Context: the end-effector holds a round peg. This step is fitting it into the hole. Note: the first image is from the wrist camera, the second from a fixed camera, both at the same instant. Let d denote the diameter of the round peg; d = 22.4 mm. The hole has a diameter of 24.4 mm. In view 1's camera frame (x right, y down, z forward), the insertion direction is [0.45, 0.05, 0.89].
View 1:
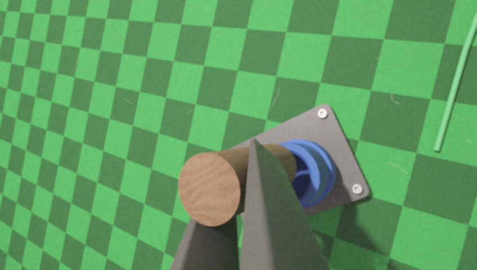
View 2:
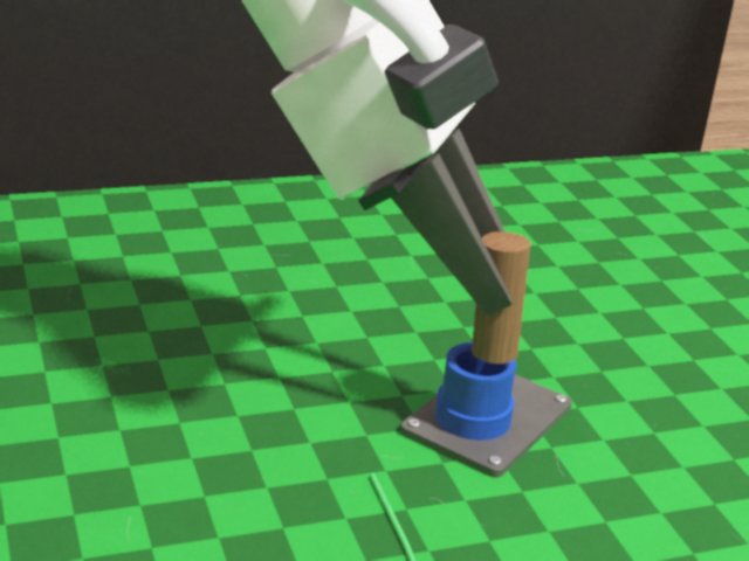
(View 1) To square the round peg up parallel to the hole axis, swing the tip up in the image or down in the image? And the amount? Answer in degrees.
Down, 3°
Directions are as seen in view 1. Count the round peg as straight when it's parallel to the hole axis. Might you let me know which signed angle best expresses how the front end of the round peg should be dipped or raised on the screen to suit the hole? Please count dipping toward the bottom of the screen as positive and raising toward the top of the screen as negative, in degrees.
+3°
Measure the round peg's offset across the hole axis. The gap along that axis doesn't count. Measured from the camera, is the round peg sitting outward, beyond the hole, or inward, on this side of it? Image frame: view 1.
Outward
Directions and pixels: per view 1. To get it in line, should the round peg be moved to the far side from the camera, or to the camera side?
To the camera side, 1.7 mm.
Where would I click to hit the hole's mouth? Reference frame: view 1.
(284, 176)
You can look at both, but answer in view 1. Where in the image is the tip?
(273, 166)
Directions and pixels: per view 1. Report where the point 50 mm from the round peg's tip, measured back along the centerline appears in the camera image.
(220, 184)
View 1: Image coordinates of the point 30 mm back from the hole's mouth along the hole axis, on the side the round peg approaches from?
(261, 183)
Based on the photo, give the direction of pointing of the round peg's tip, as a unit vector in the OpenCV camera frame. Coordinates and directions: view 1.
[0.45, -0.01, 0.89]
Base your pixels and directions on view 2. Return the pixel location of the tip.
(494, 351)
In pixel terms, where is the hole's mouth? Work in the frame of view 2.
(481, 360)
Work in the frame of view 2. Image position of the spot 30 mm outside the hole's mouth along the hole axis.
(489, 307)
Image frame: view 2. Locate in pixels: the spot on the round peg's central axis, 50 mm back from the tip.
(504, 257)
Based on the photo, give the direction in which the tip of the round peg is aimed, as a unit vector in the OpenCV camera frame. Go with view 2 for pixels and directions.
[-0.05, 0.90, 0.44]
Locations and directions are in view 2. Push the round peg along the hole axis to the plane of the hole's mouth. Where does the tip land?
(492, 364)
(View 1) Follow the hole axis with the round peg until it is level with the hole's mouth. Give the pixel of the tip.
(278, 166)
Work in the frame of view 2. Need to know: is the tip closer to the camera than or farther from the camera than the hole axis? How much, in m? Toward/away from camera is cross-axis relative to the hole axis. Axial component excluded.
Closer, 0.0019 m
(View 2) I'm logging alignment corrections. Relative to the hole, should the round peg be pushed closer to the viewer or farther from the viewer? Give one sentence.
It should be pushed farther from the viewer.
